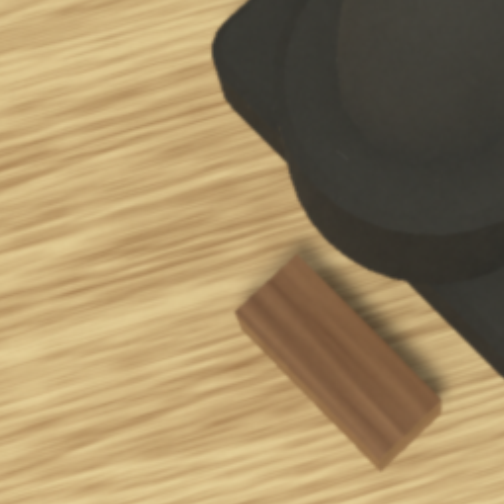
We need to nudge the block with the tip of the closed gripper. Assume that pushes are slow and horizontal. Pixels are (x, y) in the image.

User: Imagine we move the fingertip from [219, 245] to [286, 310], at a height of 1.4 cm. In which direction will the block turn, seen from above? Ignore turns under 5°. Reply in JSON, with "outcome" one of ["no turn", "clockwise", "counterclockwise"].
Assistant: {"outcome": "no turn"}
